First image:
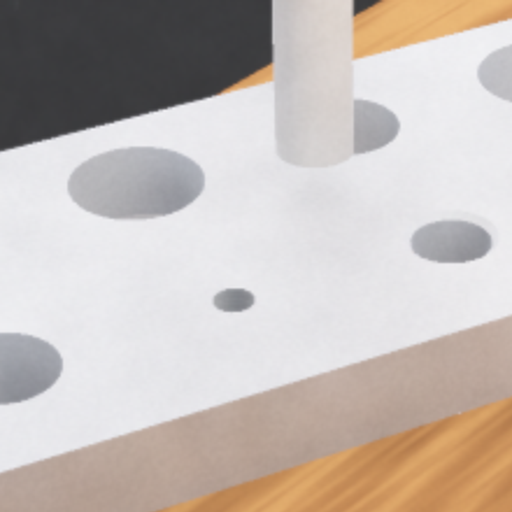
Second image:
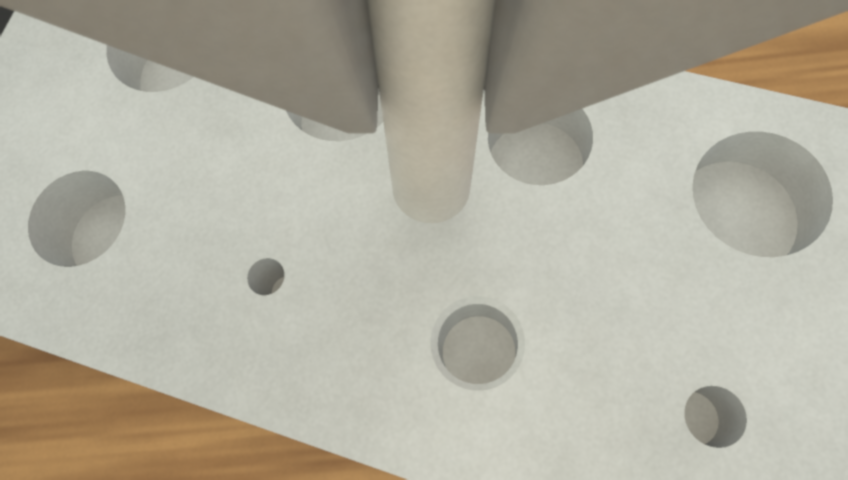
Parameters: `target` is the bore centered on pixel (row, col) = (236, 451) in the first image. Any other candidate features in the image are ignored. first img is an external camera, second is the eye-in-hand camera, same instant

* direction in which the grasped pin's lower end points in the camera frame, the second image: [0.00, 0.34, 0.94]
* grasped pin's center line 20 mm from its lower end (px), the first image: (312,28)
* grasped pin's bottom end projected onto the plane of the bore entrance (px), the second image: (435,204)
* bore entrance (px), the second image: (477,342)
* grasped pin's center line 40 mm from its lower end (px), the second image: (431,14)
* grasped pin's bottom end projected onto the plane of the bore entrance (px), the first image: (316,196)
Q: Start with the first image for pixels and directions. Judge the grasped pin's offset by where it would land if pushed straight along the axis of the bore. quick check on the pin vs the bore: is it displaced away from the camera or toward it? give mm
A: away from the camera, 12 mm
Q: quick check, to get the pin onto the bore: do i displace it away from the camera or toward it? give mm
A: toward the camera, 12 mm
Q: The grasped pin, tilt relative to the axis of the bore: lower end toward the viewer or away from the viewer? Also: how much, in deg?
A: toward, 6°
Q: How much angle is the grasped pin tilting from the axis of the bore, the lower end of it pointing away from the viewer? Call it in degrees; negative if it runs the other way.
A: -6
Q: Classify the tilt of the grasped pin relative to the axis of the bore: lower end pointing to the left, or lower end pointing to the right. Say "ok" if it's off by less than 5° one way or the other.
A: ok
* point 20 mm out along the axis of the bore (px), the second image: (474,320)
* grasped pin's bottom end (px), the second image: (431,187)
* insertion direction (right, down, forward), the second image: [0.09, 0.28, 0.96]
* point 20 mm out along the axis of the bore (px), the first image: (450,122)
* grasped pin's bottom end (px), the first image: (314,150)
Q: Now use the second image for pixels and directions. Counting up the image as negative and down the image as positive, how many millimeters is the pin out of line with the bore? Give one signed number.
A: -23 mm
